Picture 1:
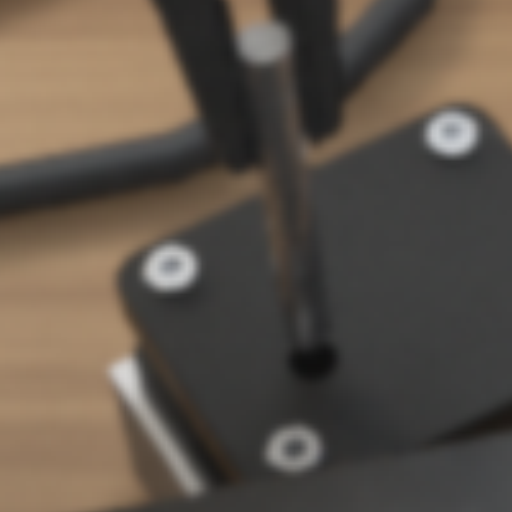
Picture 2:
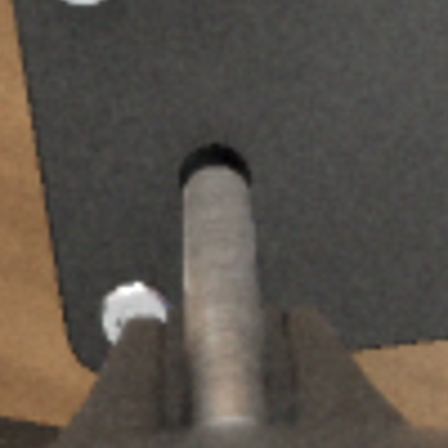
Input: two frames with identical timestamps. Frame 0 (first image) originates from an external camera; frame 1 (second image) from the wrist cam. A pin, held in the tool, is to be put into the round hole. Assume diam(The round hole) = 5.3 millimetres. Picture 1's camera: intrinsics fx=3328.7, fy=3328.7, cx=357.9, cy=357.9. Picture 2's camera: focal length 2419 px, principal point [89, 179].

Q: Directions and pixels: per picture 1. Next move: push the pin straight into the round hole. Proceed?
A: Yes. It's lined up and straight, so guide it straight in.

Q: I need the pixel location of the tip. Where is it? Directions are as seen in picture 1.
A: [308, 330]

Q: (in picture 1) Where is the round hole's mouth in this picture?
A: [313, 359]

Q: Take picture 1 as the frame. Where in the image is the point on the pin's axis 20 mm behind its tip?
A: [288, 201]

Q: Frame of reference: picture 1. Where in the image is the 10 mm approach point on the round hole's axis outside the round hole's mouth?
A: [303, 298]

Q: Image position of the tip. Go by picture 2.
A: [215, 198]

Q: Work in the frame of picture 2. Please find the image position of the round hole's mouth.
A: [214, 178]

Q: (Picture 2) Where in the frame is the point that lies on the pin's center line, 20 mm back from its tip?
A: [222, 304]

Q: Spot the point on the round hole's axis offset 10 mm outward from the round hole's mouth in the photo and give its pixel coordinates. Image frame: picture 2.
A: [217, 225]

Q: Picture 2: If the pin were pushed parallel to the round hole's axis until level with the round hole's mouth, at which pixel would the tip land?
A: [214, 176]

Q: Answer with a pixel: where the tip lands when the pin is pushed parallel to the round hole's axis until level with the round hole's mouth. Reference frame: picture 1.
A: [312, 359]
